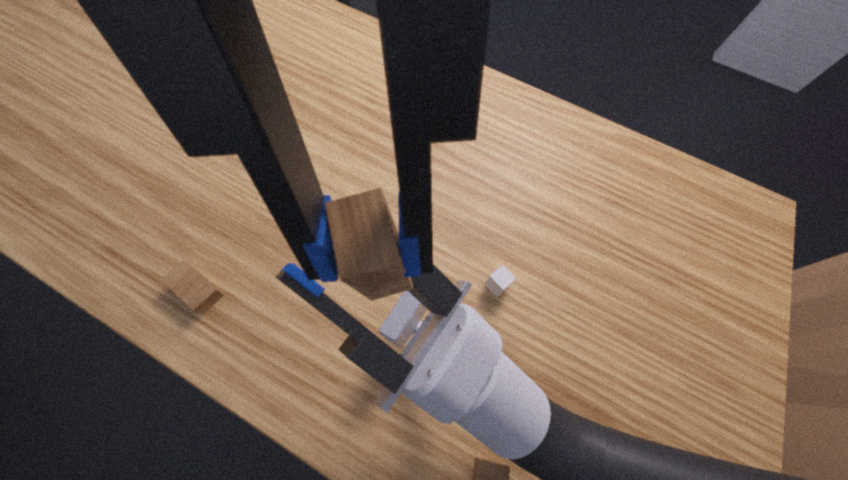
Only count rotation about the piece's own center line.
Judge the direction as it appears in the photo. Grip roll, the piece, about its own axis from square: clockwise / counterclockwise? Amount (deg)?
12° counterclockwise
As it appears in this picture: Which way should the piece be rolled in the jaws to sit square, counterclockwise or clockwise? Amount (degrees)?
12° clockwise
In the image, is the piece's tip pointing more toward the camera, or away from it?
away
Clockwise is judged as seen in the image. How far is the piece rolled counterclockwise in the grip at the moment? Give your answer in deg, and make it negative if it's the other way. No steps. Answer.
12
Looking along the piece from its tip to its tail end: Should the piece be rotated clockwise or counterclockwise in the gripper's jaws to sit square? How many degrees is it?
12° counterclockwise
